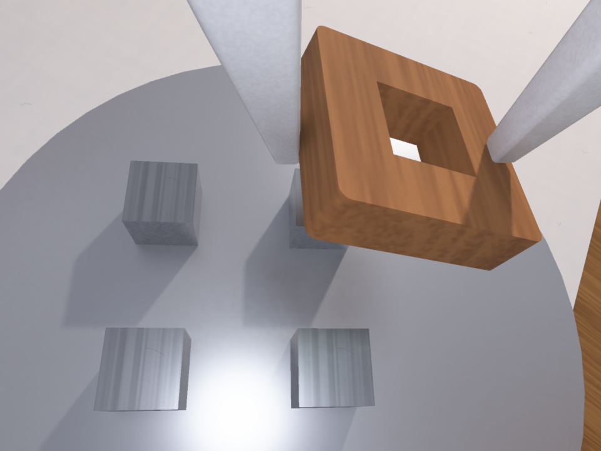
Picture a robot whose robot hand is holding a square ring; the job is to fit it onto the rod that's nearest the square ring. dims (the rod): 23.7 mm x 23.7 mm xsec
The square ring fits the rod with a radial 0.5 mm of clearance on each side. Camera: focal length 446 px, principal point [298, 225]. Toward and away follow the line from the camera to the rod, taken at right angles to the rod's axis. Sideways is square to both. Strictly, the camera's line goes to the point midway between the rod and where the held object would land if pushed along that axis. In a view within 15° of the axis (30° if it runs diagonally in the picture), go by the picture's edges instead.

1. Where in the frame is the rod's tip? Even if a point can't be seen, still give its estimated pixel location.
[327, 197]
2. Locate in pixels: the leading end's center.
[389, 167]
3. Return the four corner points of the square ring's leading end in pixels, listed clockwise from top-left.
[291, 70], [445, 121], [495, 272], [304, 238]
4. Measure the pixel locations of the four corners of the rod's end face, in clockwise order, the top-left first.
[294, 168], [356, 171], [360, 228], [296, 226]
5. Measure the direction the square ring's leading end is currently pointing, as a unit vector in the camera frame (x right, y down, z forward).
[-0.41, 0.51, 0.75]
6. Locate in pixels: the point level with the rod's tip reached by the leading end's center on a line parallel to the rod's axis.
[354, 225]
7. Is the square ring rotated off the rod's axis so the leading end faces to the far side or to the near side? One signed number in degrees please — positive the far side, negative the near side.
-17
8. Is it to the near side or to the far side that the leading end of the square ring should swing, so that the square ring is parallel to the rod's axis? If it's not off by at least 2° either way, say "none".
Far side
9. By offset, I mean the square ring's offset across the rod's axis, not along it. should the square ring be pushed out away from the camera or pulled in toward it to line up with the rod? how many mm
pushed out away from the camera, 5.5 mm
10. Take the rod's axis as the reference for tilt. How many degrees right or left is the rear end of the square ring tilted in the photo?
11° right.
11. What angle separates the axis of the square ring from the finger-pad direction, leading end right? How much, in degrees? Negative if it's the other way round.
-24
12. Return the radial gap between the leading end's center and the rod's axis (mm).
14.5 mm
